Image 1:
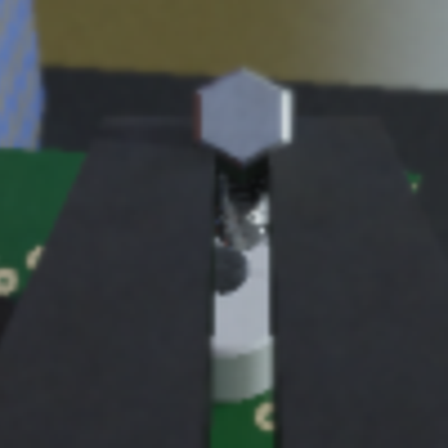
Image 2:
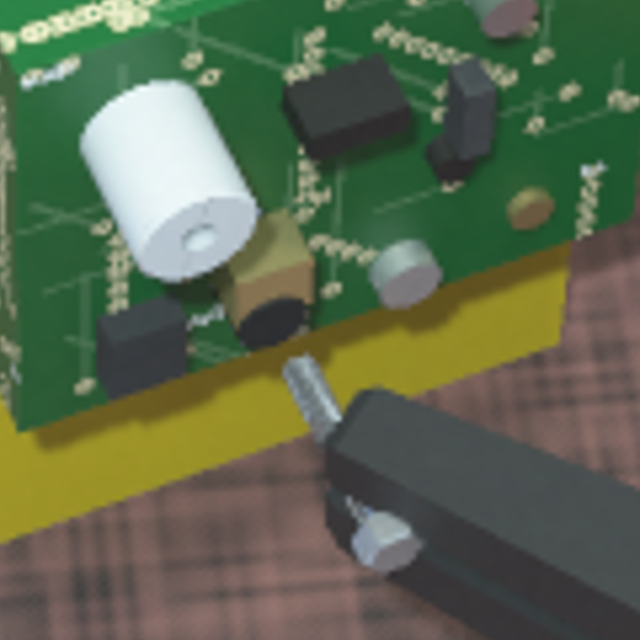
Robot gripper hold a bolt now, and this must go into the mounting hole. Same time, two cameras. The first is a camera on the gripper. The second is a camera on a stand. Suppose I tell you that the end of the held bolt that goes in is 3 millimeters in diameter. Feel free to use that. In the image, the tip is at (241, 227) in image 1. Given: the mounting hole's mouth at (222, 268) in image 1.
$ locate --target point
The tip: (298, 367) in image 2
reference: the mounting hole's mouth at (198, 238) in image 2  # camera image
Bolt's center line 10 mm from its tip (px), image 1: (241, 171)
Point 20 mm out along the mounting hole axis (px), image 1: (220, 166)
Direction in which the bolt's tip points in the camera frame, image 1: [0.00, 0.37, 0.93]
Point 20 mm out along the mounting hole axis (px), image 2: (297, 428)
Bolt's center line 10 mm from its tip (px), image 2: (349, 465)
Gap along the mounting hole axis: 0.0155 m
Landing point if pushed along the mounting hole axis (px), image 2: (221, 220)
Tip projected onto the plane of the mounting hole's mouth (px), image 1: (241, 301)
